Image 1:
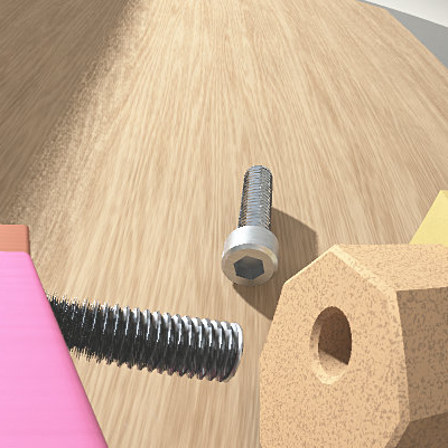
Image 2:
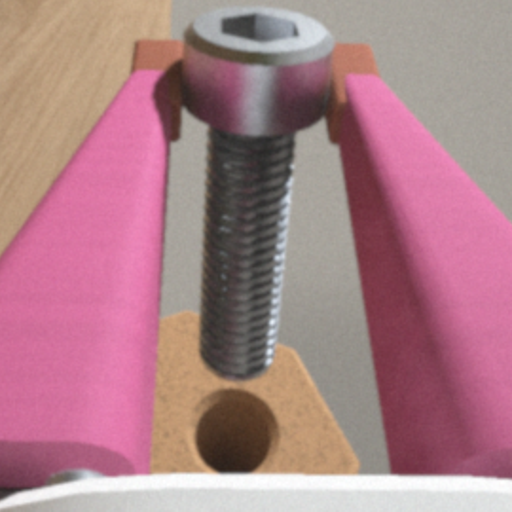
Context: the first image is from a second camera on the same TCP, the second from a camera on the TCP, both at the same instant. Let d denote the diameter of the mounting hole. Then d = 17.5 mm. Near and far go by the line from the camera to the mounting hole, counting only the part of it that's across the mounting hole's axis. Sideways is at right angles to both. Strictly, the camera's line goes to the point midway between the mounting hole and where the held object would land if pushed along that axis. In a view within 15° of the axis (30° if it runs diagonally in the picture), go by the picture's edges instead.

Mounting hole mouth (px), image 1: [329, 345]
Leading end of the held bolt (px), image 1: [232, 352]
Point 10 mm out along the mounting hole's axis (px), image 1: [298, 347]
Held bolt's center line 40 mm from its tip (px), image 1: [77, 327]
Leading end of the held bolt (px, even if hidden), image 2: [236, 352]
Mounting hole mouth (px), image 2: [233, 432]
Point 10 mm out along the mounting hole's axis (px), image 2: [235, 406]
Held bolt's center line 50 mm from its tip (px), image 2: [251, 137]
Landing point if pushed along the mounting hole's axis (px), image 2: [230, 434]
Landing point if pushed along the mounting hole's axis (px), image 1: [328, 348]
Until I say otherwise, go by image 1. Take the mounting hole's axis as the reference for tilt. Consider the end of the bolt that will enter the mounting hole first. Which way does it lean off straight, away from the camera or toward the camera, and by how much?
Toward the camera, 4°
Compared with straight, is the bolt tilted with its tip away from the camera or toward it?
It's tilted with its tip toward the camera.
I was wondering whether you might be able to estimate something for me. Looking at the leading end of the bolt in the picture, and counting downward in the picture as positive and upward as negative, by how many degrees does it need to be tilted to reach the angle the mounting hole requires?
-7°
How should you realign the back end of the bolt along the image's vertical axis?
Tilt it down
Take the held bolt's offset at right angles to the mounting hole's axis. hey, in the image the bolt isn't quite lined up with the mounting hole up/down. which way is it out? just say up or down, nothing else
down
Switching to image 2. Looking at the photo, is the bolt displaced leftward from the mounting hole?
Yes
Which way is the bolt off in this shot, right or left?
It's off to the left.
